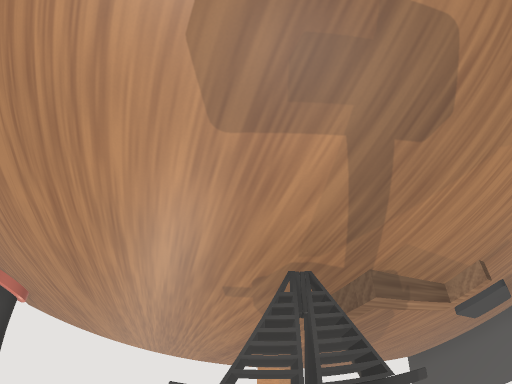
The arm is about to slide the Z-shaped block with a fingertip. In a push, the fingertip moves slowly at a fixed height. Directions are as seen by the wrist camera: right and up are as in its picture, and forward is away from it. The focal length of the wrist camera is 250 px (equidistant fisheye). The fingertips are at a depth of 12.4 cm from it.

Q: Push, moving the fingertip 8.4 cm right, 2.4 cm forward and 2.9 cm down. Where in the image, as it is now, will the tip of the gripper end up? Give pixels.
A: (403, 292)

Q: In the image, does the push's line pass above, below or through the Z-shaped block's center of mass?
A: Through it

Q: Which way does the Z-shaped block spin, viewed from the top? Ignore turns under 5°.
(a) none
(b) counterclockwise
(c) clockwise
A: a
